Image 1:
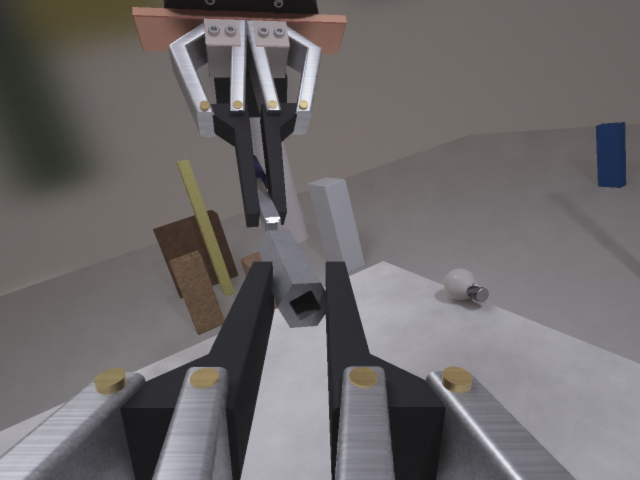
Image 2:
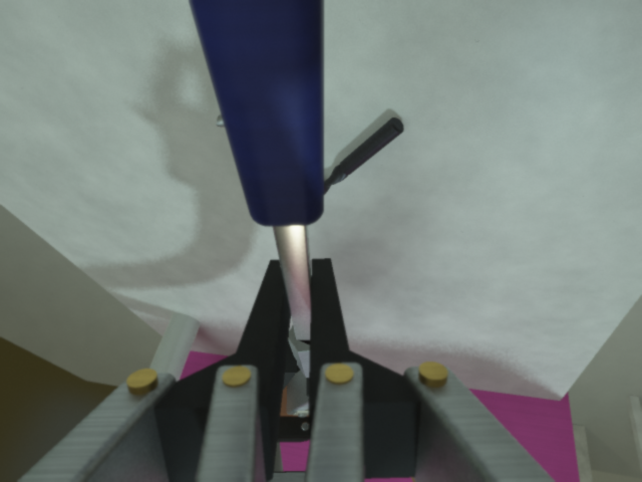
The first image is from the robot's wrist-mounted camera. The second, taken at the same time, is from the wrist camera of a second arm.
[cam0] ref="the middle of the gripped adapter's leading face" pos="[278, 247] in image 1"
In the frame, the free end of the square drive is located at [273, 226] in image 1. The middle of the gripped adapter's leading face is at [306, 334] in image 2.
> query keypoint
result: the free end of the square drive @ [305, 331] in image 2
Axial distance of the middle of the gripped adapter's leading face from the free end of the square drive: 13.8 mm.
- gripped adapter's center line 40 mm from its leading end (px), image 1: [302, 298]
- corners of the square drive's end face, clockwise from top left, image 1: [266, 220], [279, 219], [280, 232], [266, 233]
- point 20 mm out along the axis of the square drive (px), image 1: [280, 244]
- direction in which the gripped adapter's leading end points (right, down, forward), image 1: [-0.26, -0.34, 0.91]
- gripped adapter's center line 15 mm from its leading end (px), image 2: [309, 345]
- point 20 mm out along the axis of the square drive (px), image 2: [307, 347]
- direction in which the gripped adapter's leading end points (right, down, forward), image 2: [-0.04, -0.50, -0.87]
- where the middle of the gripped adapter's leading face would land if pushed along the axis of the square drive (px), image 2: [305, 322]
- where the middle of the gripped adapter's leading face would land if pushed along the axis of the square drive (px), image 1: [273, 234]

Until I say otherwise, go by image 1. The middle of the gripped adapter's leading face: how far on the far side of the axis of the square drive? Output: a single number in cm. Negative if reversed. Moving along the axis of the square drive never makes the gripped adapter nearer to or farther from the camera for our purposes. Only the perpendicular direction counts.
0.3

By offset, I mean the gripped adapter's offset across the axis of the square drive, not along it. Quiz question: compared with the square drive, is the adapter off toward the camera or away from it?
Away from it

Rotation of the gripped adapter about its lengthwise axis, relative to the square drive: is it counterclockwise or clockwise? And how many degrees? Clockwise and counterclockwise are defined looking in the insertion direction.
counterclockwise, 26 degrees

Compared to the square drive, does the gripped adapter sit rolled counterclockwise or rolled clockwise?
counterclockwise

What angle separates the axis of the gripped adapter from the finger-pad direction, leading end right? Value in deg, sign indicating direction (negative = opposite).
-15

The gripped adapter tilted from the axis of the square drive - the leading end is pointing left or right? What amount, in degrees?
left, 2 degrees
